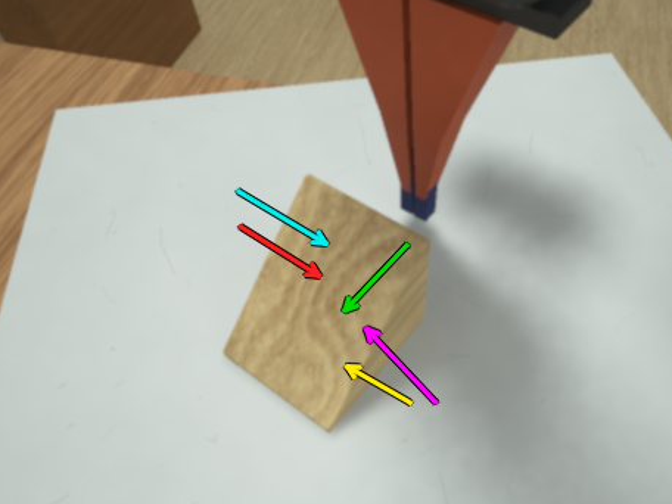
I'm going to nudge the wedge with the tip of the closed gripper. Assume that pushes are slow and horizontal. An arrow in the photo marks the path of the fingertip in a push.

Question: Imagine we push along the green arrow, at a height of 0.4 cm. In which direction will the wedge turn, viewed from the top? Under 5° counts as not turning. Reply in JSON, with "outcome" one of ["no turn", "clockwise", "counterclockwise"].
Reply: {"outcome": "no turn"}
